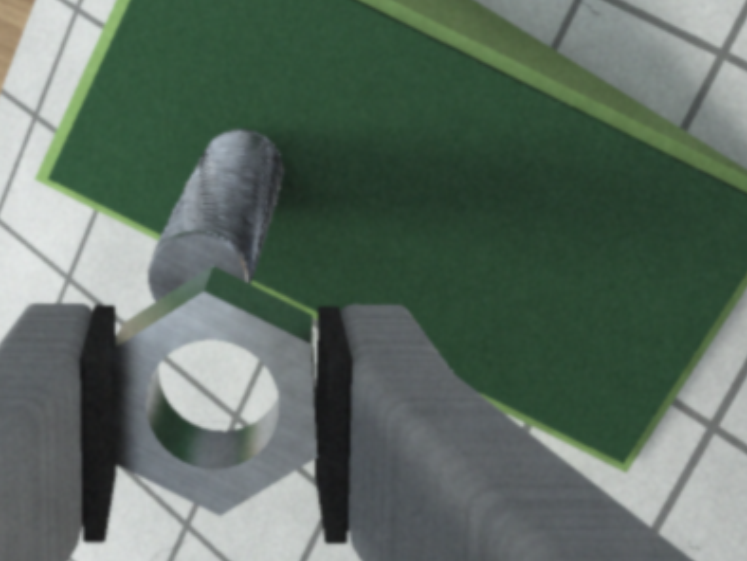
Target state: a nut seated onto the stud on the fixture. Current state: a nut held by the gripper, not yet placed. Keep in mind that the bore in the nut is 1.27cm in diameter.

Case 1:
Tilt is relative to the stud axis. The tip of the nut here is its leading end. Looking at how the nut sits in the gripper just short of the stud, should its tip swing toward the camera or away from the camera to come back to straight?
Its tip should swing 8° toward the camera.

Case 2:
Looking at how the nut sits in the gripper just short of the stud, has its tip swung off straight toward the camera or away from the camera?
Its tip has swung 8° away from the camera.

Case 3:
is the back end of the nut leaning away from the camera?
no

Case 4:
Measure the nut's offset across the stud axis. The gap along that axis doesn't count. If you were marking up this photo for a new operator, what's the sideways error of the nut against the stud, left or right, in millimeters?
Right, 5.6 mm

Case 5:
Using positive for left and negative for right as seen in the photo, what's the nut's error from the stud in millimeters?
-5.6 mm

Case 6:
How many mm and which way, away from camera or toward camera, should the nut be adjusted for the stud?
1.3 mm toward the camera.

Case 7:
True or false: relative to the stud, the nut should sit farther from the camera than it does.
False

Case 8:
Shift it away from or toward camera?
Toward
